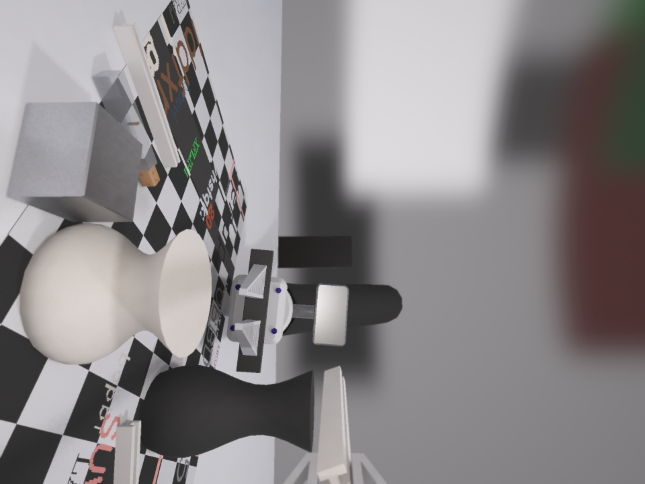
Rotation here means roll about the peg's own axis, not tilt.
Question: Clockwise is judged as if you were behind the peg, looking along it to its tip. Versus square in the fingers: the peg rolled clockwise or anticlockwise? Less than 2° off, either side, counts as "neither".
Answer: anticlockwise
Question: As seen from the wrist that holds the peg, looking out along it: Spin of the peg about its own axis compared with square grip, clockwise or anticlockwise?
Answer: anticlockwise
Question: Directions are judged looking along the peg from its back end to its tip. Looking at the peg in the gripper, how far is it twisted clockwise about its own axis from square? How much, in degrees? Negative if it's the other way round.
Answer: -19
